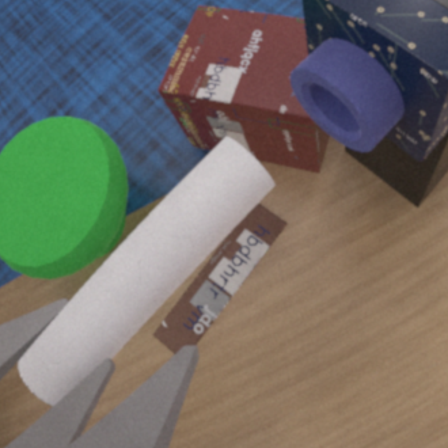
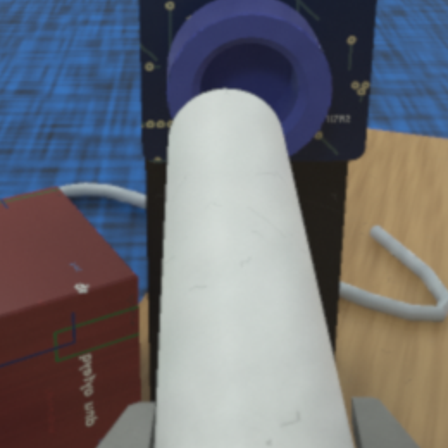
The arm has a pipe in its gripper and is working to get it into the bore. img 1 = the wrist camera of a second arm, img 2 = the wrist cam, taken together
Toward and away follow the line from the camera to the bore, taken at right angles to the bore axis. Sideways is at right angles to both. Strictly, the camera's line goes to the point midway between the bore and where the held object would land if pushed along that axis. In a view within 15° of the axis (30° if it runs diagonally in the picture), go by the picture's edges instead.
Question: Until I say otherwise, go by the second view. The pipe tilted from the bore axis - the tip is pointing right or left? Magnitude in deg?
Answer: Right, 1°
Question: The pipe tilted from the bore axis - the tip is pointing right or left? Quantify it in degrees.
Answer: Right, 1°
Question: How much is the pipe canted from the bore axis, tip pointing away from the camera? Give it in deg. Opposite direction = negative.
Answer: -1
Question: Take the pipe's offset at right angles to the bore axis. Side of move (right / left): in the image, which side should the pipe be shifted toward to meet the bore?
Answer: Right
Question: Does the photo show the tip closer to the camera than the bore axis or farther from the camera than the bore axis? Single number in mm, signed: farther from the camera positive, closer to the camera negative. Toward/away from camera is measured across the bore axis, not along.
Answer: -3.1
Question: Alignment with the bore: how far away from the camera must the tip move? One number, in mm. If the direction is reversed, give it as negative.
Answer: 3.1
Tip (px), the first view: (249, 161)
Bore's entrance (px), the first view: (330, 112)
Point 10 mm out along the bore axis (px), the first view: (310, 131)
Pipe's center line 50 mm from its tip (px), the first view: (142, 273)
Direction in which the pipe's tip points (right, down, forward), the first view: [0.67, -0.71, 0.22]
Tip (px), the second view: (226, 142)
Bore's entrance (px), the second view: (250, 93)
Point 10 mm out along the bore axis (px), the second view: (253, 109)
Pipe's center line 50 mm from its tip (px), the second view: (239, 289)
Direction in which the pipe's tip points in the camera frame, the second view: [-0.06, -0.38, 0.92]
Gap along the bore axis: 31.3 mm
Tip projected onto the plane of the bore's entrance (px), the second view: (219, 85)
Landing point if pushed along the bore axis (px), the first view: (314, 97)
